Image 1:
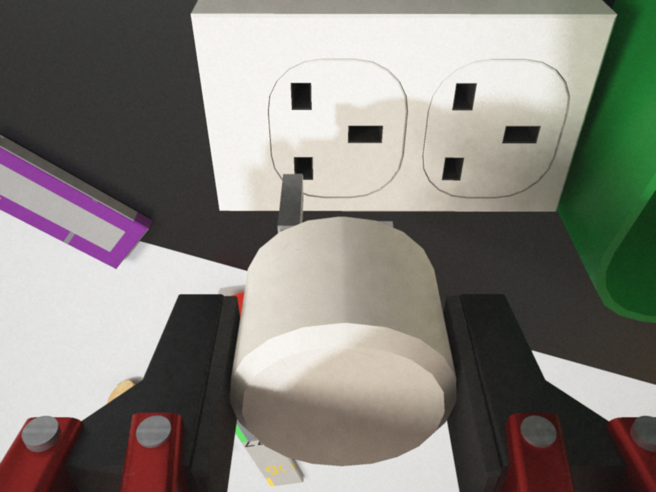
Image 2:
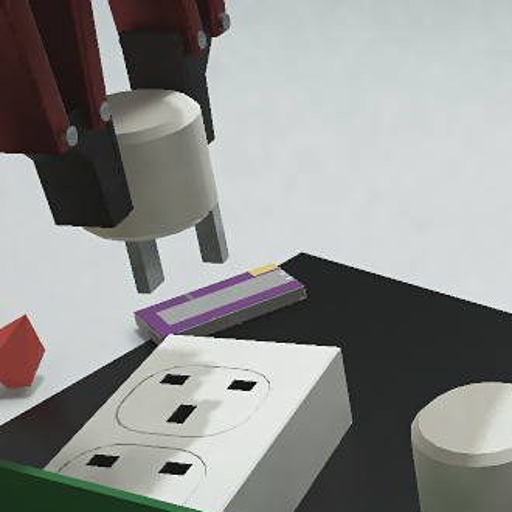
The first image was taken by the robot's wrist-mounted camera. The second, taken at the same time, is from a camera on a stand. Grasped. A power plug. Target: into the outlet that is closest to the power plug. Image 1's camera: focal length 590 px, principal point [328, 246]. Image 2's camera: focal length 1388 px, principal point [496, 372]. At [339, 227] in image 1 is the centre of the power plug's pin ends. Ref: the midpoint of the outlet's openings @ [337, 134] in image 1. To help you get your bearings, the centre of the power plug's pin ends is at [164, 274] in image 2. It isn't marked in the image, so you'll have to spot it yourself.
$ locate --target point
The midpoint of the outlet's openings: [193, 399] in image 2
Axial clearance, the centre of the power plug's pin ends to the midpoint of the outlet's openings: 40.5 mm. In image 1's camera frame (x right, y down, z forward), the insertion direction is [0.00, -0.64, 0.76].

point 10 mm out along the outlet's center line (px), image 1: [337, 153]
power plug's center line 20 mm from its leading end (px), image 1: [340, 291]
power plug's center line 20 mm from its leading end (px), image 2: [149, 207]
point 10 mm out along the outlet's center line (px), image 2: [186, 370]
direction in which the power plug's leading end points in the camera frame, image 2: [0.08, 0.85, 0.52]
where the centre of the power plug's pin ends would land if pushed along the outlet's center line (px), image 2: [193, 399]
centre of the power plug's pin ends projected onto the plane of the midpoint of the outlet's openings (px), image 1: [337, 134]
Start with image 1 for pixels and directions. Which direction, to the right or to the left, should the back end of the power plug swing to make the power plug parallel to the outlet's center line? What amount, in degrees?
0 degrees
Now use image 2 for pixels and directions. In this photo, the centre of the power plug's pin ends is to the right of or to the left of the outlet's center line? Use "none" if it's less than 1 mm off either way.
none
